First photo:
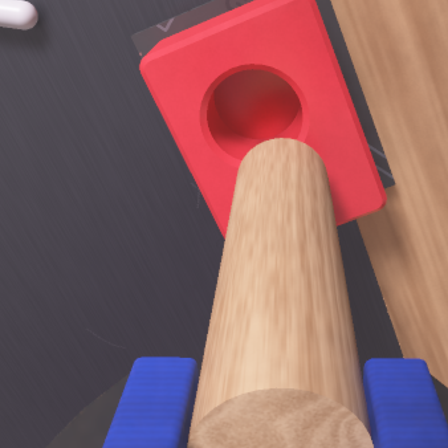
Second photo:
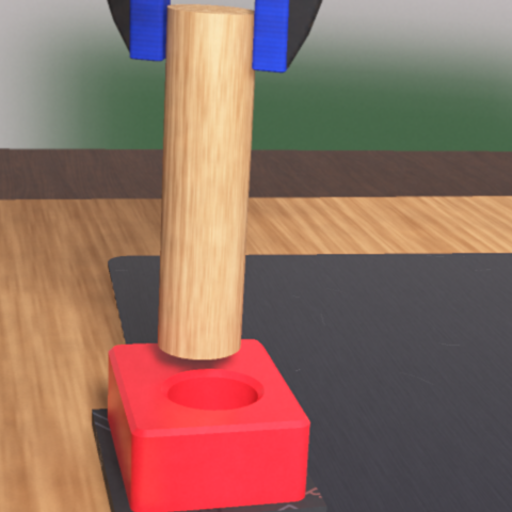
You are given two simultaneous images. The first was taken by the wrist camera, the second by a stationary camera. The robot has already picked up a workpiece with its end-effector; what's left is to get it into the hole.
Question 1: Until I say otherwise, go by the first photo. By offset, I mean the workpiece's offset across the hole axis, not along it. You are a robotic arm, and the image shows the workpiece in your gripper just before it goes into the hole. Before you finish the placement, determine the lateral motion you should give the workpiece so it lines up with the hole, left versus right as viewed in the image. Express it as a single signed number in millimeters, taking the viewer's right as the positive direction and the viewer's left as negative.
-9 mm
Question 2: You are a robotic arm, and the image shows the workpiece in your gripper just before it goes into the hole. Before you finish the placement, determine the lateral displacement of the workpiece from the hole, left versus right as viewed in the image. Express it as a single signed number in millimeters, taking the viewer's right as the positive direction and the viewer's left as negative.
+9 mm
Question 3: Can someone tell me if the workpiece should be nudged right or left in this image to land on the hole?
It should be nudged left.
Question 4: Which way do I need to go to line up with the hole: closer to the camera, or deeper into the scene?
Closer to the camera.
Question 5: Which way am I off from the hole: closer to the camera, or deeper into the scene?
Deeper into the scene.
